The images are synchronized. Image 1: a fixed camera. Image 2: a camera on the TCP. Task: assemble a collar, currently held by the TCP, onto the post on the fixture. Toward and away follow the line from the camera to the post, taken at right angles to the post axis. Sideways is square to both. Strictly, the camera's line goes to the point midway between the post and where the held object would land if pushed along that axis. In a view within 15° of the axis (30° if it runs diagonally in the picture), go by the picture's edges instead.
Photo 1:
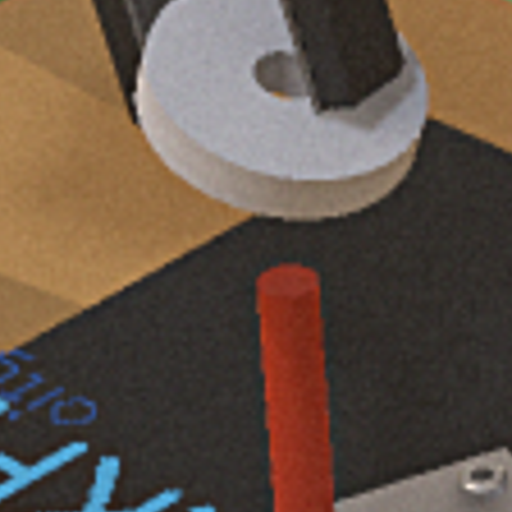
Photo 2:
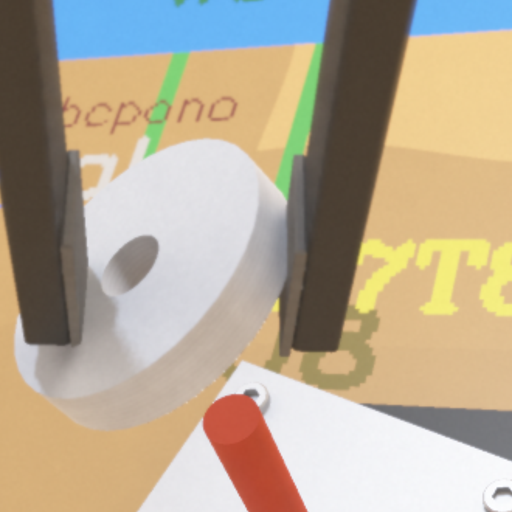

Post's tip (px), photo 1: (287, 281)
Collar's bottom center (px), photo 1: (276, 116)
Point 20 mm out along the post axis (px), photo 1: (274, 102)
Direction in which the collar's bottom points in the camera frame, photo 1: [-0.25, 0.66, 0.71]
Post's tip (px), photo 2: (231, 418)
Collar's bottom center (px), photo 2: (168, 301)
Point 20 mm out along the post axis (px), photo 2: (169, 297)
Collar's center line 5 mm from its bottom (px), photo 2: (133, 268)
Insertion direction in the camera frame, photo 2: [0.33, 0.50, 0.80]
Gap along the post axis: 19 mm
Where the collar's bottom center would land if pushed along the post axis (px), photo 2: (226, 415)
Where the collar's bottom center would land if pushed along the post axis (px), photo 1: (289, 285)
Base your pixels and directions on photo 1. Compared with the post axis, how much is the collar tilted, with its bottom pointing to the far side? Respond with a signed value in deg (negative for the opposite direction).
+16
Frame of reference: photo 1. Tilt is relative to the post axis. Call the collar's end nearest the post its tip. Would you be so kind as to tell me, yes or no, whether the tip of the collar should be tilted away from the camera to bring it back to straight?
No
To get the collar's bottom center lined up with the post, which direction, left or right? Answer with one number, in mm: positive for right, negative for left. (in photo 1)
0
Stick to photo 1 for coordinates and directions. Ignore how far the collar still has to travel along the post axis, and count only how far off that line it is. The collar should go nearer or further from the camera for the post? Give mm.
Further, 1 mm.
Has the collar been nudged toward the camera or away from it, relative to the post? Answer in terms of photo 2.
Away from it
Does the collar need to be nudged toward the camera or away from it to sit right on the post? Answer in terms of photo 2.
Toward it
